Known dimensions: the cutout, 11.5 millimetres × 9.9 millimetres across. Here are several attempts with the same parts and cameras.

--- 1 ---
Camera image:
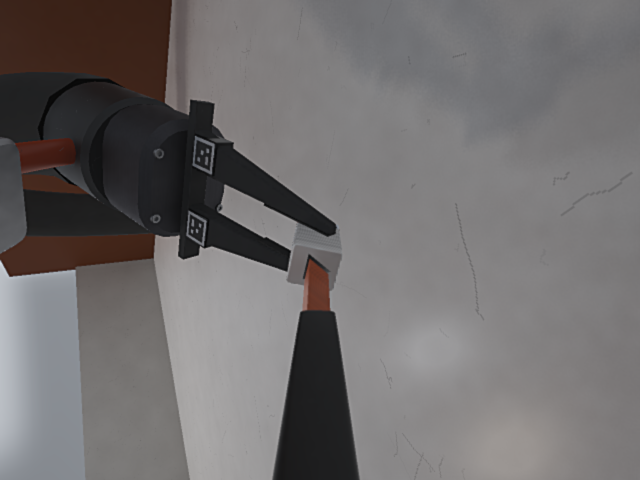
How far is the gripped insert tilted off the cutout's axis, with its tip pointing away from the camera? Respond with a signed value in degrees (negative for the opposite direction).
1
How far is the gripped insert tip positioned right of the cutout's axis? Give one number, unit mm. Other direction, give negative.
0.1
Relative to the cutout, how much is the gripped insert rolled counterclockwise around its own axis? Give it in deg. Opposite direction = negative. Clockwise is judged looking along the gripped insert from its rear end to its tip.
0

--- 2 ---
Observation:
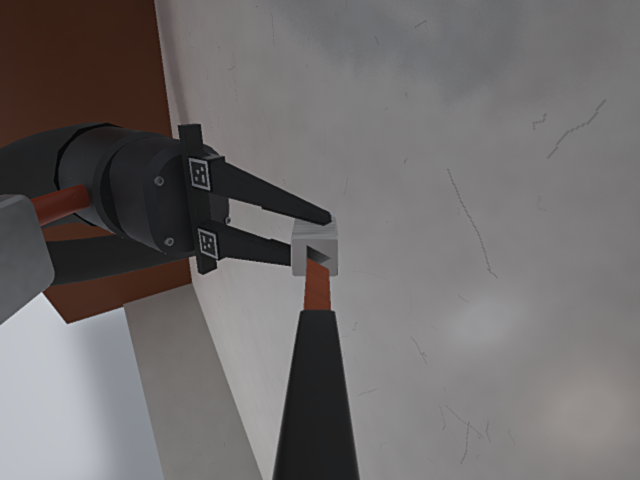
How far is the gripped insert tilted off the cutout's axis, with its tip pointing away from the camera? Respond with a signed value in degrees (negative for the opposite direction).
0
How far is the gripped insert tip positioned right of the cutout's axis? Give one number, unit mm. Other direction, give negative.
0.0
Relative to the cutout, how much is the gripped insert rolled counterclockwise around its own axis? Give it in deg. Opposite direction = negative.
0

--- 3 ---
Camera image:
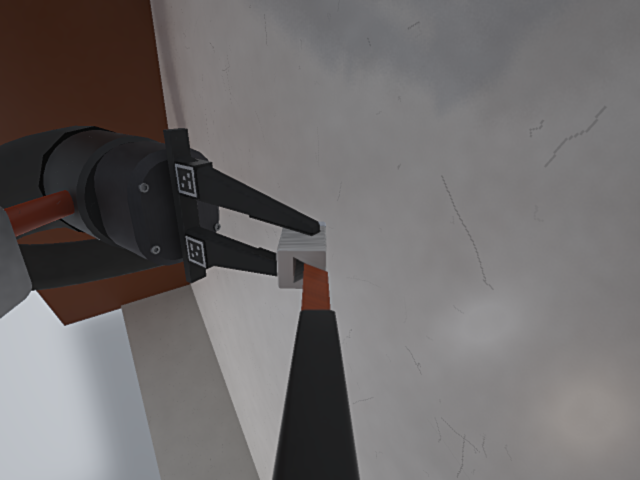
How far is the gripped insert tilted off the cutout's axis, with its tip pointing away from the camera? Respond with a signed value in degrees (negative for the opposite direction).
3
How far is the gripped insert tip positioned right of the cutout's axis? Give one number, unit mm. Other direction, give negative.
4.4
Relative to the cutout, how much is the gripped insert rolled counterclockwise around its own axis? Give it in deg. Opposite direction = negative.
8

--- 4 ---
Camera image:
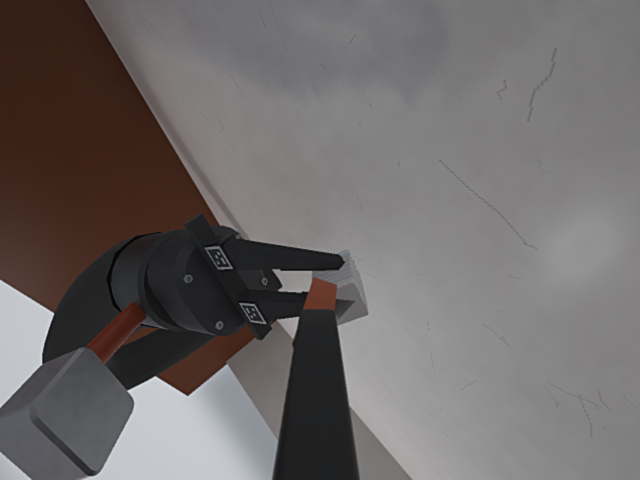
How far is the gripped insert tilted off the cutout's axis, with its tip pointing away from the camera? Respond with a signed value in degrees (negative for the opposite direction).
11
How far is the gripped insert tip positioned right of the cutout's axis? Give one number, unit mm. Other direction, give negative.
-6.1
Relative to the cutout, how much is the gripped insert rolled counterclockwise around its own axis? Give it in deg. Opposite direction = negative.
-11
